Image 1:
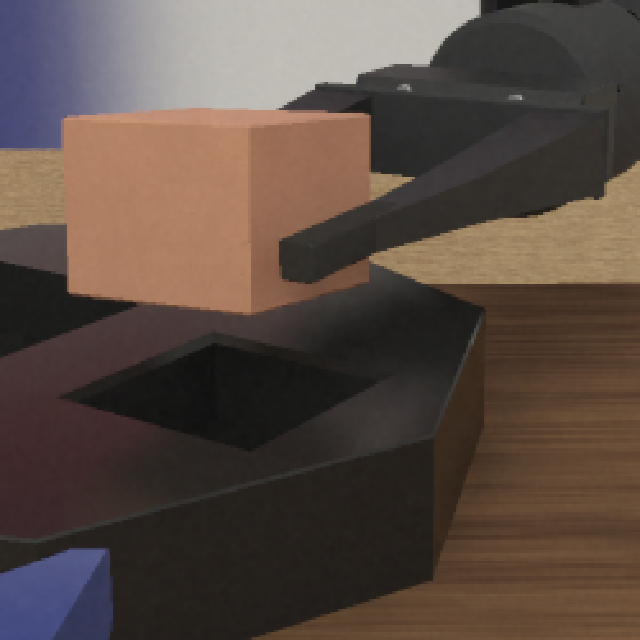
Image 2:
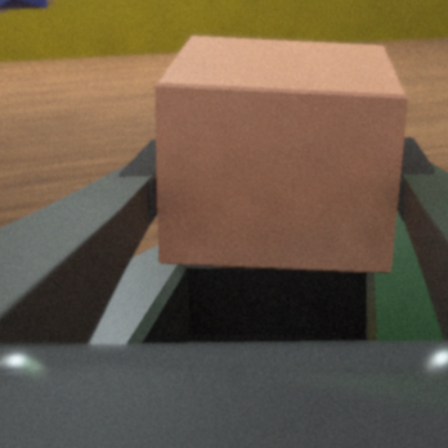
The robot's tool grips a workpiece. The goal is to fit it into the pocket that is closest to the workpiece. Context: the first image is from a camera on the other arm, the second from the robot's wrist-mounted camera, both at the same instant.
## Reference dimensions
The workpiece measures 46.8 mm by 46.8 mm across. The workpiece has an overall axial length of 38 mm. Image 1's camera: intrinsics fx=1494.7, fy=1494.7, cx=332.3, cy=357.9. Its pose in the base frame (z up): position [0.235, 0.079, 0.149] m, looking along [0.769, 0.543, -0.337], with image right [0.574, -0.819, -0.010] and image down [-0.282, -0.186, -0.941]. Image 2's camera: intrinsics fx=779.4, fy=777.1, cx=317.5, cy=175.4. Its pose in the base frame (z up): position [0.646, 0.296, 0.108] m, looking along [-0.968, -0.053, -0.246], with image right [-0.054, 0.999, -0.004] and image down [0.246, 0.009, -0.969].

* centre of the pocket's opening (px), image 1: (229, 385)
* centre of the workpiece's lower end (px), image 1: (222, 289)
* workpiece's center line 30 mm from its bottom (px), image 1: (220, 150)
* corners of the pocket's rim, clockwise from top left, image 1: (69, 396), (213, 335), (384, 374), (248, 446)
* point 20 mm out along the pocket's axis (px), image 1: (226, 298)
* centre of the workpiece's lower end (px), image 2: (279, 222)
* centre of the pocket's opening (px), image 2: (265, 298)
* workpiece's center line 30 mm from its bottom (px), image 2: (284, 95)
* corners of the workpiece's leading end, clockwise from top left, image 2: (193, 181), (370, 189), (387, 273), (162, 263)
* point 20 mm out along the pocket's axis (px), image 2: (263, 218)
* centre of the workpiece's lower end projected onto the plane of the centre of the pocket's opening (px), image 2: (280, 304)
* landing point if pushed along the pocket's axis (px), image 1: (225, 376)
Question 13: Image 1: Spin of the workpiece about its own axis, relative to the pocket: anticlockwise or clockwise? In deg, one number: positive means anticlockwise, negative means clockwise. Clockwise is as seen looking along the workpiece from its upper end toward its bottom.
4.0
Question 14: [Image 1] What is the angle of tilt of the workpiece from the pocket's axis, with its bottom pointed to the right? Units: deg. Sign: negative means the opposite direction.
-1.3
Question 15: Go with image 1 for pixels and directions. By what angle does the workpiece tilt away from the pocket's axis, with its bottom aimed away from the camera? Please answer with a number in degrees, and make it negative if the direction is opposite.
-7.3
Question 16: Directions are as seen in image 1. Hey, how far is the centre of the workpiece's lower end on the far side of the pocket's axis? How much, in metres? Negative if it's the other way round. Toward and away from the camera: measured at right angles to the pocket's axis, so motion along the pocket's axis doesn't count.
0.0053
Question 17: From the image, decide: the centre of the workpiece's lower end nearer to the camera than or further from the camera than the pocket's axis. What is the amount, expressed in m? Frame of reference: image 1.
further, 0.0053 m
